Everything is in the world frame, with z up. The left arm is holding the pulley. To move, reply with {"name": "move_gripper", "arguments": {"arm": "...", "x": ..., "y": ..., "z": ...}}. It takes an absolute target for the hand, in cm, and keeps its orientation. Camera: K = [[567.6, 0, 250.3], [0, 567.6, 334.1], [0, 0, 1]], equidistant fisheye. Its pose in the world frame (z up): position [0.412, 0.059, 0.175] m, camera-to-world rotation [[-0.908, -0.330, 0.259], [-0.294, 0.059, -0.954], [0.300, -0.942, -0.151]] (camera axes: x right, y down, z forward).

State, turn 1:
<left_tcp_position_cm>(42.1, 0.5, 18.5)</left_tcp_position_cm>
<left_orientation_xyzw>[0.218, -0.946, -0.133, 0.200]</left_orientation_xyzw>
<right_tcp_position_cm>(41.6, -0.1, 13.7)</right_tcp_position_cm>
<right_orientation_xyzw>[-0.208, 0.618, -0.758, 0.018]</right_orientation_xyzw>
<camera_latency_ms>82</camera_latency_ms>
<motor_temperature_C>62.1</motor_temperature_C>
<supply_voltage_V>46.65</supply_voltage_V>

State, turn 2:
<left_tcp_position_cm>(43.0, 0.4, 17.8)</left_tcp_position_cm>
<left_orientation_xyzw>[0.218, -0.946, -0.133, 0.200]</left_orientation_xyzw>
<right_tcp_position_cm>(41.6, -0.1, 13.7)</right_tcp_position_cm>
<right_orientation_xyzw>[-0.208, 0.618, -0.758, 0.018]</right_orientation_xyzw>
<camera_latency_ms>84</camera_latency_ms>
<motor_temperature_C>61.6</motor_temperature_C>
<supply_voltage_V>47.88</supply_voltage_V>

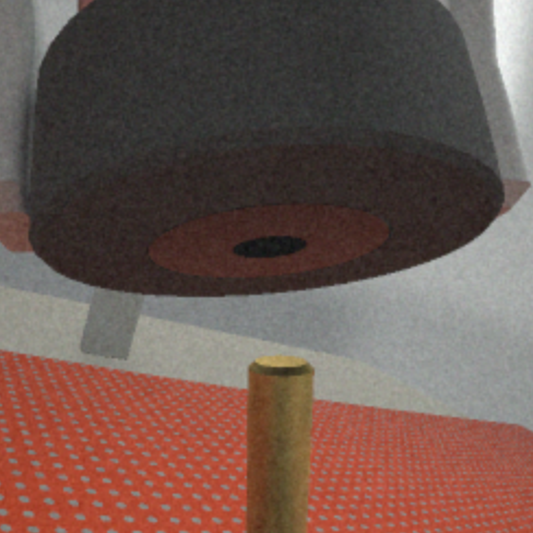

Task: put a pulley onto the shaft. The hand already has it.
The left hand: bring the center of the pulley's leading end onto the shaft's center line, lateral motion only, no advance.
{"name": "move_gripper", "arguments": {"arm": "left", "x": 42.9, "y": 0.3, "z": 17.8}}

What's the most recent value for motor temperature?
61.6 C

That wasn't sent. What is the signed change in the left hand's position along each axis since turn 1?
(0.9, -0.1, -0.7)
